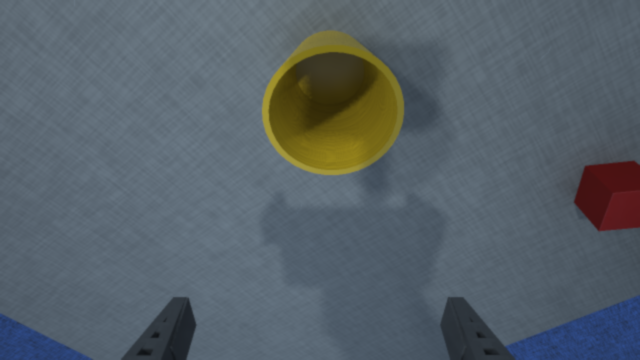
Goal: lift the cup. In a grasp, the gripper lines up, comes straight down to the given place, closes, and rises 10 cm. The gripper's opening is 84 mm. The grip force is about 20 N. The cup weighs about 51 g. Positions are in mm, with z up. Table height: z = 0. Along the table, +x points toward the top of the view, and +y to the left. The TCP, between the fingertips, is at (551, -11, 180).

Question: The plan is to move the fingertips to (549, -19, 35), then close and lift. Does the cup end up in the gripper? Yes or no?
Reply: Yes

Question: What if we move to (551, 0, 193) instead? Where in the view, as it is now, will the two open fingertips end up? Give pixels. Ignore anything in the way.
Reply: (147, 346) and (420, 346)

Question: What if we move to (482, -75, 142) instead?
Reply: (362, 332) and (525, 332)

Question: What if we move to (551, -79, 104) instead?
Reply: (370, 179) and (540, 179)

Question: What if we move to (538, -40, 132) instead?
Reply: (291, 238) and (475, 238)
